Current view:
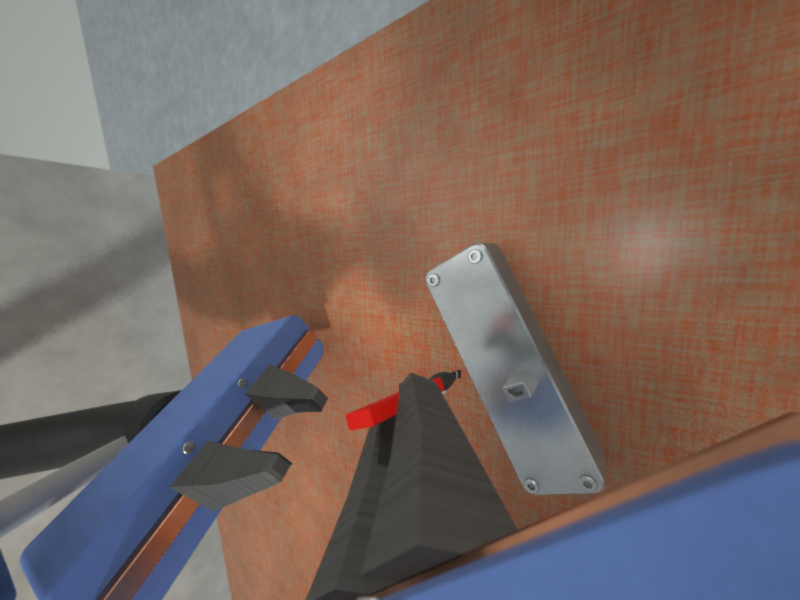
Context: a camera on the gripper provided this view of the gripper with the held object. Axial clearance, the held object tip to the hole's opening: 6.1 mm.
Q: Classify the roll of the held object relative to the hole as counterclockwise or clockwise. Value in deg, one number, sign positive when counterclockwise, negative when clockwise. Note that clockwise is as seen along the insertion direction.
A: -2

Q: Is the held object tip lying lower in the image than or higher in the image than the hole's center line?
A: Higher

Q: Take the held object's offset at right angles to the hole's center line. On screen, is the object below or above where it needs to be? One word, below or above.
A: above

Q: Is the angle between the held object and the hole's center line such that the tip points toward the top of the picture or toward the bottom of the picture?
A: Down

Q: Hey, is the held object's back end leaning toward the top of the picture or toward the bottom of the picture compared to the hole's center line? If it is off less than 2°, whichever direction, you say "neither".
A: Up

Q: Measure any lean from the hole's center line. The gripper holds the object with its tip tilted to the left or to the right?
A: The tip is tilted to the right.

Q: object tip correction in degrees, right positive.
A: -5
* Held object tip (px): [456, 374]
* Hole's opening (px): [516, 392]
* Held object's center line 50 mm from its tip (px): [366, 416]
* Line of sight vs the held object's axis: 32°
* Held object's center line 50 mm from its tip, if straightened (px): [377, 442]
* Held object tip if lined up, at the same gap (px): [512, 399]
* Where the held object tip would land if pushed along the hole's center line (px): [462, 369]
